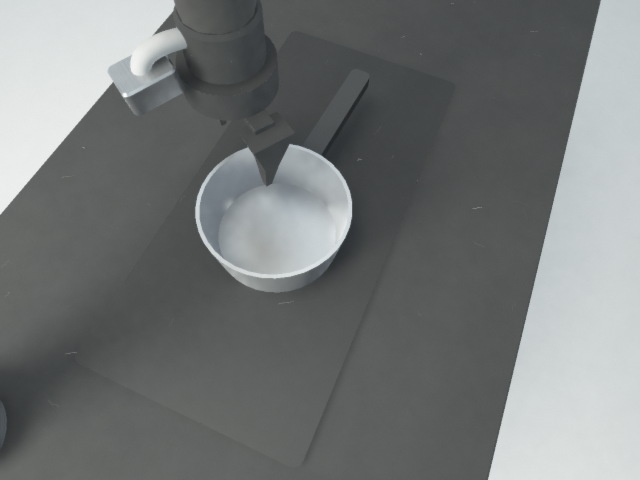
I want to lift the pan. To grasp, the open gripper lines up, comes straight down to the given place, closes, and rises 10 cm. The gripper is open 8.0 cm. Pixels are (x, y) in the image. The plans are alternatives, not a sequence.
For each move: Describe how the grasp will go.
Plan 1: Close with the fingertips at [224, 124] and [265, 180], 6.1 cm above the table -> The fingers miss it, and close on air.
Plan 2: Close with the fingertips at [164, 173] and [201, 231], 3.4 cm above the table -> A finger hits the pan on the way in.
